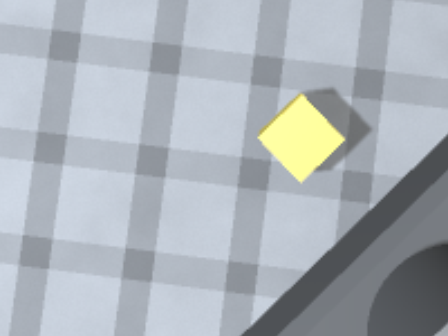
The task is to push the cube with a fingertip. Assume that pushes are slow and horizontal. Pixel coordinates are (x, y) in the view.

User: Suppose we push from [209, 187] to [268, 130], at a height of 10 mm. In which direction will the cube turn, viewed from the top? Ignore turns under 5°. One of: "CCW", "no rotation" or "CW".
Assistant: CW
